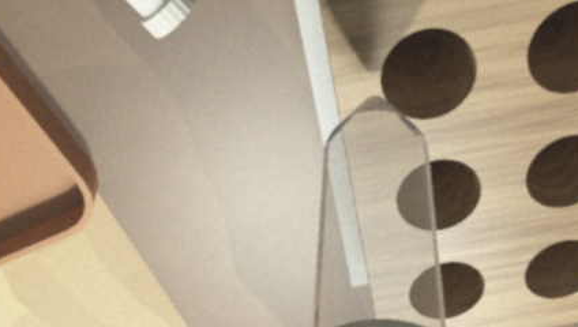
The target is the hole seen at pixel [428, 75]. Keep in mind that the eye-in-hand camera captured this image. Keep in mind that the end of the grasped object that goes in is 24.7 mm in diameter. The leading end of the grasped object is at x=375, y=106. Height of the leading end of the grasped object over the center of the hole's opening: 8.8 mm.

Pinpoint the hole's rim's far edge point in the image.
x=441, y=116

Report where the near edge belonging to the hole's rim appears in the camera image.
x=415, y=31

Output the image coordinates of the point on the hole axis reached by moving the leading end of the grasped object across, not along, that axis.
x=435, y=91

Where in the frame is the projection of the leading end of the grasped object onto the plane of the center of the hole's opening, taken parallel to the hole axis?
x=370, y=89

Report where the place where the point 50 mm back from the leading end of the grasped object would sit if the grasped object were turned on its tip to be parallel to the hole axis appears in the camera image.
x=406, y=223

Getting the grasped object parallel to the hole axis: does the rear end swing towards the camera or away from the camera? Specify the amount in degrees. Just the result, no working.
0 degrees

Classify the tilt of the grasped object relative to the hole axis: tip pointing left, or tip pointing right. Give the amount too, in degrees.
Right, 7 degrees

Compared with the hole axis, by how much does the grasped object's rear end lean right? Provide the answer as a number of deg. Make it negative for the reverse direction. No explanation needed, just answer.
-7

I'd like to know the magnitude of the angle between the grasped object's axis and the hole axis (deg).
7 degrees

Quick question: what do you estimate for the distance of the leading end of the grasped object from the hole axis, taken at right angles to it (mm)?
15.7 mm
